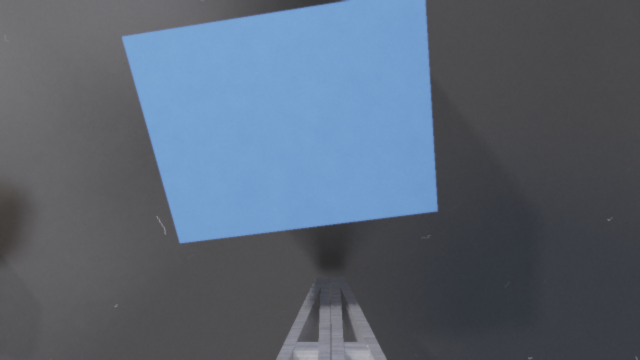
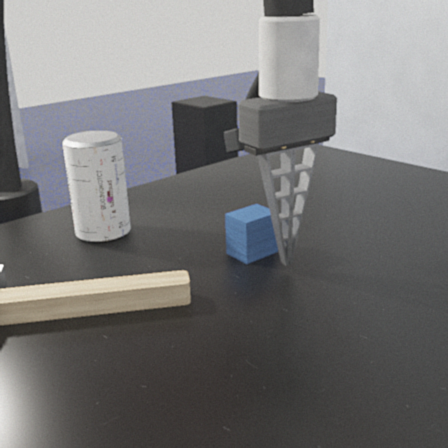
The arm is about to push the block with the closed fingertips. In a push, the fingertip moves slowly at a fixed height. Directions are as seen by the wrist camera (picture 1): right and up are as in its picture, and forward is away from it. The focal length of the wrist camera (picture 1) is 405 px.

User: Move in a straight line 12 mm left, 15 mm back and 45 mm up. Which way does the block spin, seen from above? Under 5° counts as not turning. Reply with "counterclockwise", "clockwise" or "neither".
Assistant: clockwise
